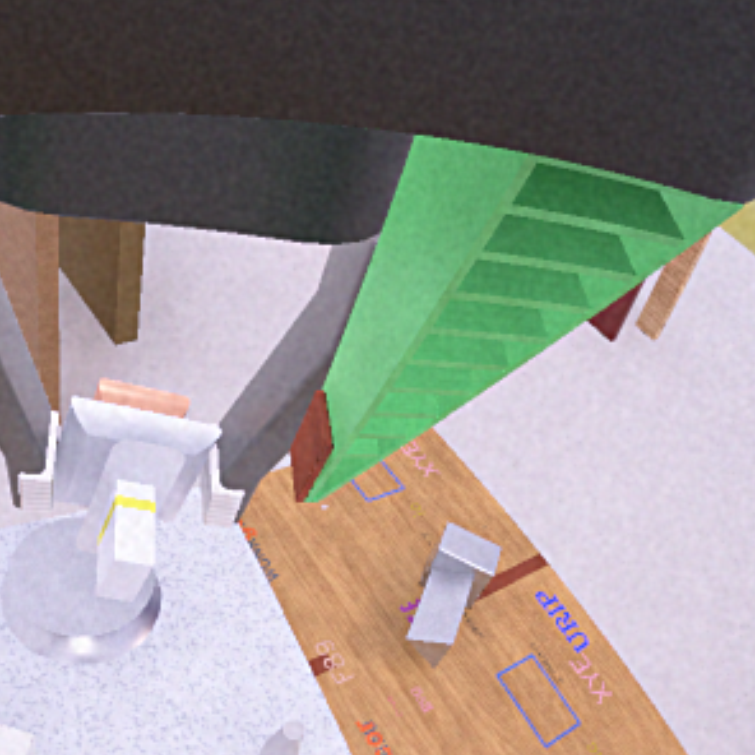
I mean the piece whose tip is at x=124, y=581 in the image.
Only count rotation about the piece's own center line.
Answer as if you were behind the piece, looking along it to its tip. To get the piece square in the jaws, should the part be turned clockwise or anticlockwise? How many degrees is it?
clockwise, 9.5 degrees

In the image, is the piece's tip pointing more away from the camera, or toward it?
toward
